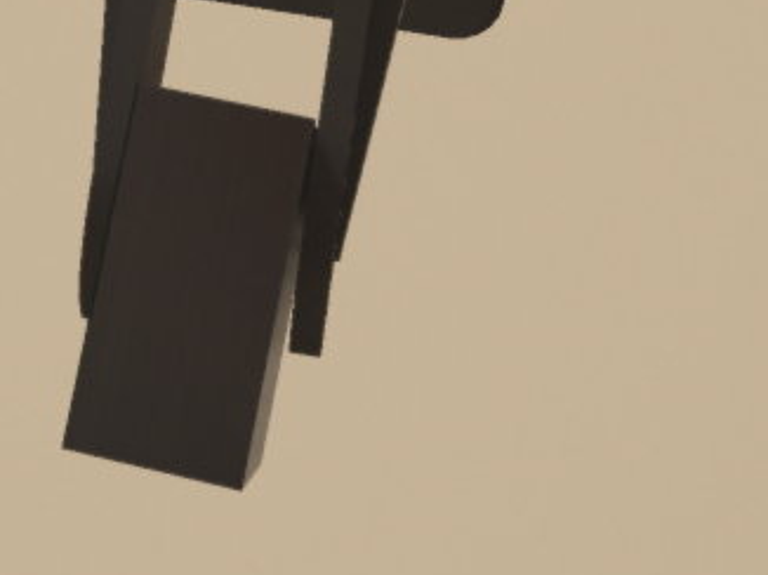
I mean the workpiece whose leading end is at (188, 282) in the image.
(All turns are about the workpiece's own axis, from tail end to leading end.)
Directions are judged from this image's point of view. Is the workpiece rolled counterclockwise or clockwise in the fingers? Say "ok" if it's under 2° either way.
clockwise

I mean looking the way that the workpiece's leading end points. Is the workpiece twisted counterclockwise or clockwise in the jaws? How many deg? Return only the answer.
counterclockwise, 3°
